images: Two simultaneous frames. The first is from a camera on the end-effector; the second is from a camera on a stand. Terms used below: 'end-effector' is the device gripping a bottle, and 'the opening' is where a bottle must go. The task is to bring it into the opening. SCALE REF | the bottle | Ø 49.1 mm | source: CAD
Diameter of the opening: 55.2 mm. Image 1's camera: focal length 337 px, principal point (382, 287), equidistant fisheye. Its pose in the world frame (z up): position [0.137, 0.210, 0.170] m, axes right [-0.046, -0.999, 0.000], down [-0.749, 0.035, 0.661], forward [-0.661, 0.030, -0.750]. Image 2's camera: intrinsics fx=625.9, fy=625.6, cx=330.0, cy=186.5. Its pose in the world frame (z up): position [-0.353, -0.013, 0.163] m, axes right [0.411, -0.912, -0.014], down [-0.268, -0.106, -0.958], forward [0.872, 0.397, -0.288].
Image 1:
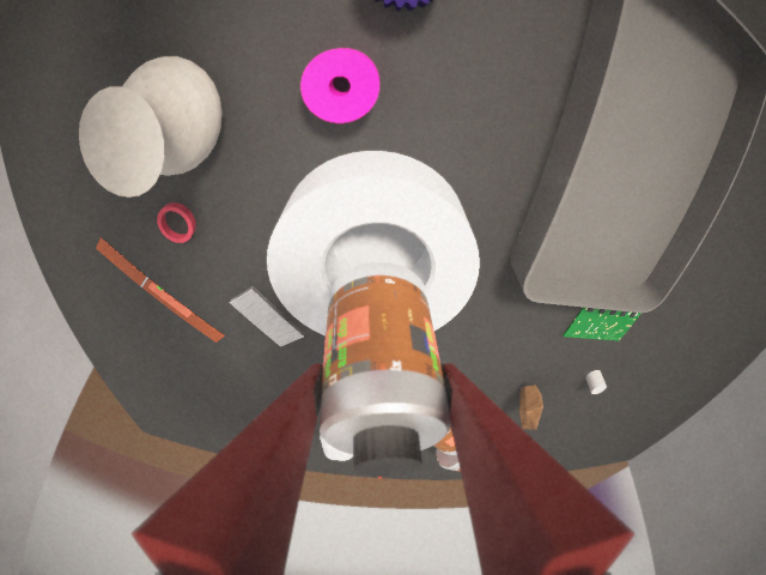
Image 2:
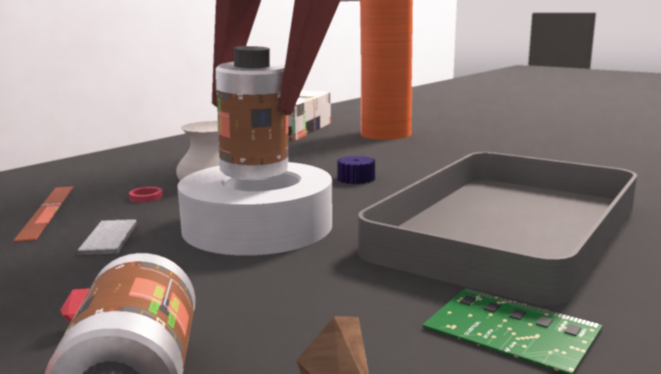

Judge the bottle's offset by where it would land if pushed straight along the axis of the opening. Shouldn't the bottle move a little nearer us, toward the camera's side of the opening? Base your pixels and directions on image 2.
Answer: No
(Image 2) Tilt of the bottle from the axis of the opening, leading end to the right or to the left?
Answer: left
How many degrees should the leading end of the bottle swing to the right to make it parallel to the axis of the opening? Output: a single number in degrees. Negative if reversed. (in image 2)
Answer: 2
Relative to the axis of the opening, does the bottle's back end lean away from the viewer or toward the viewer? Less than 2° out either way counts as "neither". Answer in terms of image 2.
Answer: toward
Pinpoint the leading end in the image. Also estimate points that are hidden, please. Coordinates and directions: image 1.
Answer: (377, 297)
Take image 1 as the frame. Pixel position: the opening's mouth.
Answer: (378, 272)
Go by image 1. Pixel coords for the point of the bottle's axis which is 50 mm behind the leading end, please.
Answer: (382, 382)
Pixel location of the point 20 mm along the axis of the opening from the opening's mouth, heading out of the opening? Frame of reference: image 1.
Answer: (377, 298)
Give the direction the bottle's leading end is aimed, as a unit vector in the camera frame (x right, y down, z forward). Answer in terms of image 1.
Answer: [-0.05, -0.68, 0.73]
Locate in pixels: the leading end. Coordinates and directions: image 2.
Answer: (254, 170)
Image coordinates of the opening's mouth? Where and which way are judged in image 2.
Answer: (261, 179)
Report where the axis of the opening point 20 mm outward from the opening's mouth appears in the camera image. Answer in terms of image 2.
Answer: (260, 153)
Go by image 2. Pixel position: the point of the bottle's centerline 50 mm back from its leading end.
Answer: (252, 101)
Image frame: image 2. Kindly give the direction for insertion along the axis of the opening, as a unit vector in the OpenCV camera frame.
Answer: [0.01, 0.96, 0.29]
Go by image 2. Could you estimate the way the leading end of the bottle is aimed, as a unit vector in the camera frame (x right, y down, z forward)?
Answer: [-0.02, 0.94, 0.33]
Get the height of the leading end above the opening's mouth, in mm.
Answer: 9.4 mm
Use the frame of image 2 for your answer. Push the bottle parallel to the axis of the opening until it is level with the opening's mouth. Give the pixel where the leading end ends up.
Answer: (254, 182)
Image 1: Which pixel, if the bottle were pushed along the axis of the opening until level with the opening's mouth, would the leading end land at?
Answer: (377, 285)
